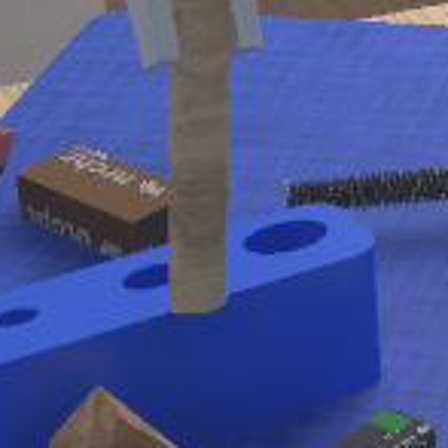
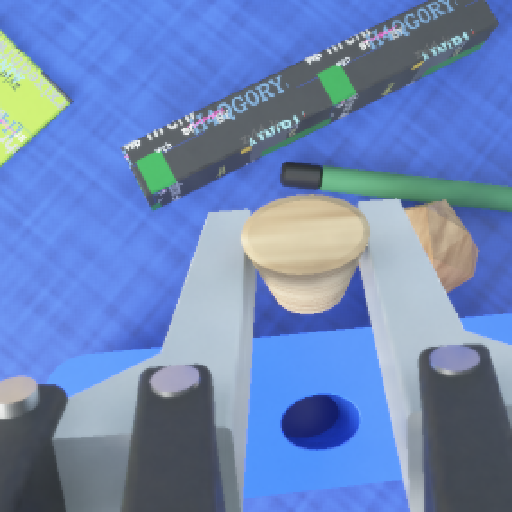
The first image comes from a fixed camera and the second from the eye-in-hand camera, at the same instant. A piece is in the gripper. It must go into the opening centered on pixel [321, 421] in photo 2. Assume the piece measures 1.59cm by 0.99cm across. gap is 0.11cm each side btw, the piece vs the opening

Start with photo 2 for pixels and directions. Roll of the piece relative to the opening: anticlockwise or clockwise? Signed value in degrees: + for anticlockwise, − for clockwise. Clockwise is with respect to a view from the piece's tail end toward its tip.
-2
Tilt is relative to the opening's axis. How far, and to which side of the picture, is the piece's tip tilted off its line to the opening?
6° to the right
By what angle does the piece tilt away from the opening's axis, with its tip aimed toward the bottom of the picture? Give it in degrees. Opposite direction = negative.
-1
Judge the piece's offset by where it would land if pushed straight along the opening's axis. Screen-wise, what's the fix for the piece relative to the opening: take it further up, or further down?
Take it further down on the screen.
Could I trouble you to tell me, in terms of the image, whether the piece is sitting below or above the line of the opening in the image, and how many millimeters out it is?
Above, 29 mm
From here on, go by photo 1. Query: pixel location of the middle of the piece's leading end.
(197,306)
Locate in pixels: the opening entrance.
(153,276)
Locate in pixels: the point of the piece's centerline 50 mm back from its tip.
(199,129)
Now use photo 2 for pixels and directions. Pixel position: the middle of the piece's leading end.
(309,291)
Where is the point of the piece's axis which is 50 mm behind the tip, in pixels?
(308,270)
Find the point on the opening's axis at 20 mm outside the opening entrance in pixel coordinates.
(331,426)
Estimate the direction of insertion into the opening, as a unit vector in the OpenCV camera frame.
[-0.09, 0.22, 0.97]
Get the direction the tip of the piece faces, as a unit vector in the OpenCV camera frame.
[0.00, 0.20, 0.98]
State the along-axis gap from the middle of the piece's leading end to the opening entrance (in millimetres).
5 mm
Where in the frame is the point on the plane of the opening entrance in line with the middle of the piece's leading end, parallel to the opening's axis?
(307,293)
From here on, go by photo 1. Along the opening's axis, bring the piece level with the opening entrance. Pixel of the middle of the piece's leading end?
(199,322)
